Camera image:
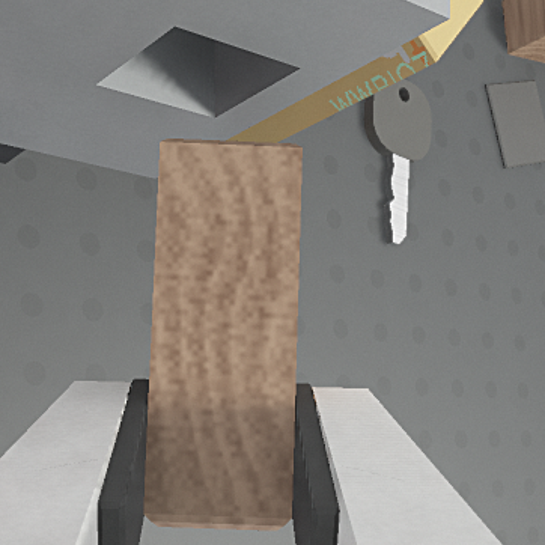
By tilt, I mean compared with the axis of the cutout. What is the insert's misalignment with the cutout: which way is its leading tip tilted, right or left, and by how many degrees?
Right, 2.8 degrees
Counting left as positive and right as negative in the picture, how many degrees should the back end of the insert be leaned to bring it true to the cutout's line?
-2.8°
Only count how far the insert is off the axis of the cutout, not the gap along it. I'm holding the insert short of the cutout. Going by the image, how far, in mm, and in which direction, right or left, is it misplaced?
4 mm, right
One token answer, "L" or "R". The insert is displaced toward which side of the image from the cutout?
R
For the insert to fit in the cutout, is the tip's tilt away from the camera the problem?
Yes
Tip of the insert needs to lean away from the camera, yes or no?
No
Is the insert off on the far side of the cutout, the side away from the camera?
Yes
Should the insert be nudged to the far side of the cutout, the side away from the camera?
No
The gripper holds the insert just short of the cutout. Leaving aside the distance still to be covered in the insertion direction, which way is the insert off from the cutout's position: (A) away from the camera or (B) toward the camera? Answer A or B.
A
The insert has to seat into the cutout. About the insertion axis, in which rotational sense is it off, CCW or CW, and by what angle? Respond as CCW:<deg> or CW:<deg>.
CCW:35.2
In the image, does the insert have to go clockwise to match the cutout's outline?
Yes.
